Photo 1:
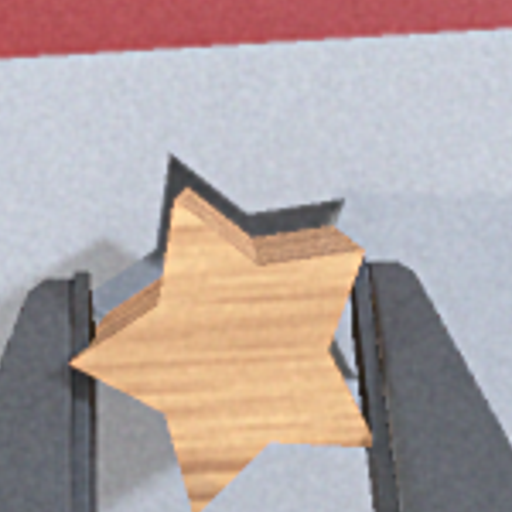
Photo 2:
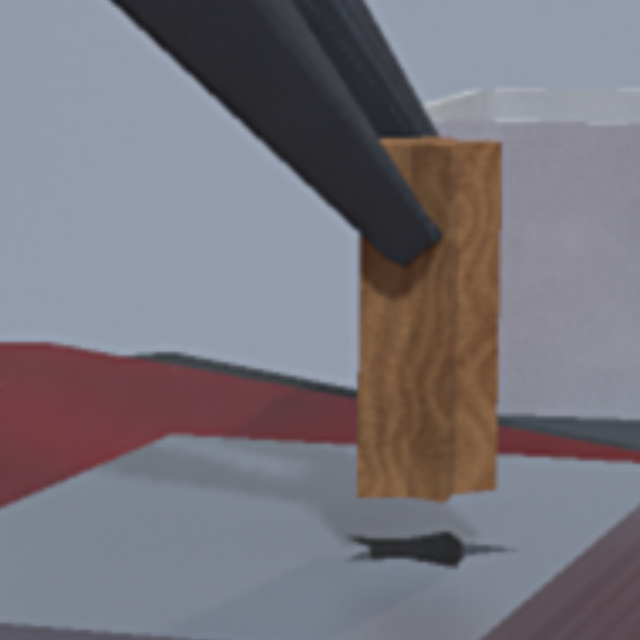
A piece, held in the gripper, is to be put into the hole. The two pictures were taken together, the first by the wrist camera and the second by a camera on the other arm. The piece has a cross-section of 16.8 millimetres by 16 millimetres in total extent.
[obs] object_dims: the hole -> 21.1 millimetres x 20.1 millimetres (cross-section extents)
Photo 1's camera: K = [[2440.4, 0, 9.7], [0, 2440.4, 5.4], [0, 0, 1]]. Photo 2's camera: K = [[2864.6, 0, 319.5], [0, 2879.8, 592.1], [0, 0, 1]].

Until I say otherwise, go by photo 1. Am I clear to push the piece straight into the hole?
Yes. It's lined up and straight, so push it straight in.
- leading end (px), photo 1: (234, 306)
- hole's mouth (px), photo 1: (226, 295)
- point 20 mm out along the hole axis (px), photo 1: (228, 314)
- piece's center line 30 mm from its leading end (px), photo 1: (235, 341)
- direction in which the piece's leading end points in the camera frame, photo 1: [0.09, 0.06, 0.99]
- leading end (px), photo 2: (419, 489)
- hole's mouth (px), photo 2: (422, 548)
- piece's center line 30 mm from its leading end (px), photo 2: (422, 227)
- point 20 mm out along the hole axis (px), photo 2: (425, 376)
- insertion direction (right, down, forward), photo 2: [-0.01, 0.98, 0.22]
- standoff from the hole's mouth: 7.0 mm
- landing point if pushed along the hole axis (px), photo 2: (418, 549)
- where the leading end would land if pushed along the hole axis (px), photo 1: (233, 300)
